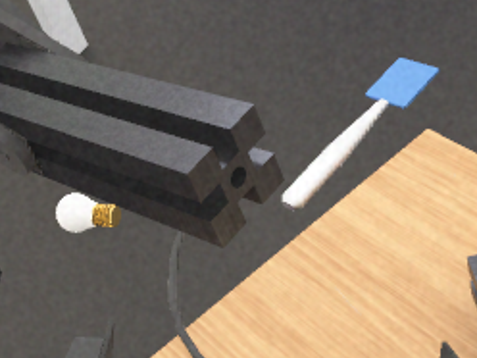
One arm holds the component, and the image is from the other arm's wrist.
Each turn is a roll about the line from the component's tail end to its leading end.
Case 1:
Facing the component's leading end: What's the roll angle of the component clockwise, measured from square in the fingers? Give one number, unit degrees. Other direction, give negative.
4
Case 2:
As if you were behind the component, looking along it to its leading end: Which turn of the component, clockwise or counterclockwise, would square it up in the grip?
Clockwise
